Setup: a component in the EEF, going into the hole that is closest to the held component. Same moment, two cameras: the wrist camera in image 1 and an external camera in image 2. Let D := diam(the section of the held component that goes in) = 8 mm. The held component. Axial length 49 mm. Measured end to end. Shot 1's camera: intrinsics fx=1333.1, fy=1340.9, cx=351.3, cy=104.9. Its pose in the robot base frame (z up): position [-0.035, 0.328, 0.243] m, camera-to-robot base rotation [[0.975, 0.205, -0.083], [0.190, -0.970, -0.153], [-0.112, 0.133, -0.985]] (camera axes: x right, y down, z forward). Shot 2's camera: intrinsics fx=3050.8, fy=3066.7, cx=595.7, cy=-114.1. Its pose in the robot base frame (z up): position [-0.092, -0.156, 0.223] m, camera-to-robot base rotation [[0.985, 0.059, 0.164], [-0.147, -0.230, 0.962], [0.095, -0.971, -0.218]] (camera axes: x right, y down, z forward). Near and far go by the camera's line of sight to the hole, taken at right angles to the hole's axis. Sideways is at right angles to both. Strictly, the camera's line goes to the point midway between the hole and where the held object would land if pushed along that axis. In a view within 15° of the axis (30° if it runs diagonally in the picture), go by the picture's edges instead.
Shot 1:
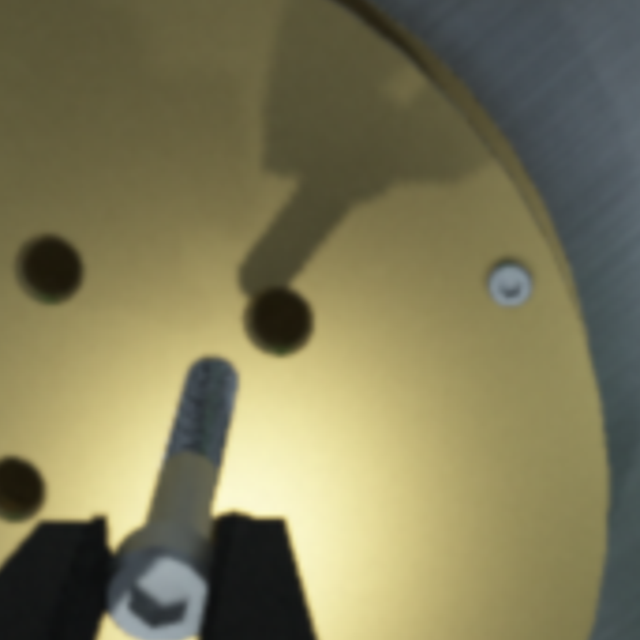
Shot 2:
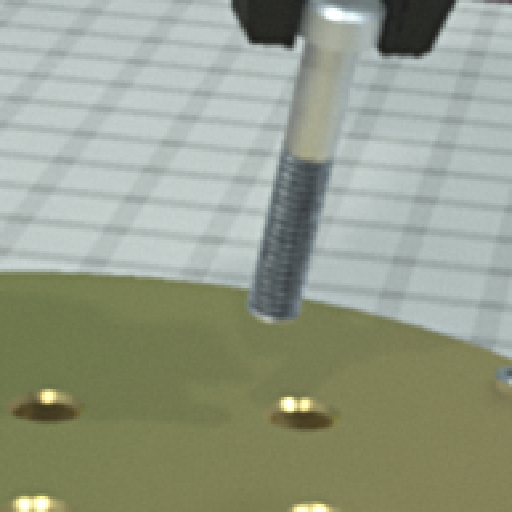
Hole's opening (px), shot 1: (278, 321)
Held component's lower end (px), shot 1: (212, 379)
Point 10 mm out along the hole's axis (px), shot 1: (267, 341)
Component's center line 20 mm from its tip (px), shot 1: (194, 454)
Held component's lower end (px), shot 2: (272, 310)
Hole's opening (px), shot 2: (301, 414)
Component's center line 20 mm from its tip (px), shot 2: (300, 186)
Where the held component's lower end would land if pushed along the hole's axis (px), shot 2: (263, 425)
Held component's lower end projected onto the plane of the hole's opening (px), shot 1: (237, 340)
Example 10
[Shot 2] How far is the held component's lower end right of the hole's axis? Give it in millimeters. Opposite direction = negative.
-5.3
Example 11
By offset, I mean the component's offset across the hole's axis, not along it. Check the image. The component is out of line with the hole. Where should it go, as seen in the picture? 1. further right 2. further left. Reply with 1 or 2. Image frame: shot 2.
1
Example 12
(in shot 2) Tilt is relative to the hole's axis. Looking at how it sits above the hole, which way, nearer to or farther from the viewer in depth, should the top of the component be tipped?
Away from the viewer
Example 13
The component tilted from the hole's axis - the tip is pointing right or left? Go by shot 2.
Left
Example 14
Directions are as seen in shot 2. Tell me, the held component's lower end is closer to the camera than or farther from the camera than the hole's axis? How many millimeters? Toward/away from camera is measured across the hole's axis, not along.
4.9 mm closer
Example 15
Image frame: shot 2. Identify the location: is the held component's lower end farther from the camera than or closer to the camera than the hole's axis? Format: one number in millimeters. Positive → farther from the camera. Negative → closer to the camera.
-4.9
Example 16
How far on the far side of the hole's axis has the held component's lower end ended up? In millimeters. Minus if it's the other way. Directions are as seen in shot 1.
6.1
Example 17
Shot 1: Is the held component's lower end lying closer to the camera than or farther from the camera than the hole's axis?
Farther
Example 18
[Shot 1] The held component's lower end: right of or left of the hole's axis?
Left
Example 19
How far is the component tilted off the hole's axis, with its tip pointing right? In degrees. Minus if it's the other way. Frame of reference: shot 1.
-9.1
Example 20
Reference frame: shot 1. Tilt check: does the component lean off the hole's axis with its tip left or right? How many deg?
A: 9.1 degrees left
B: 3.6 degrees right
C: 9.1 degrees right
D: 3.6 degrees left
A
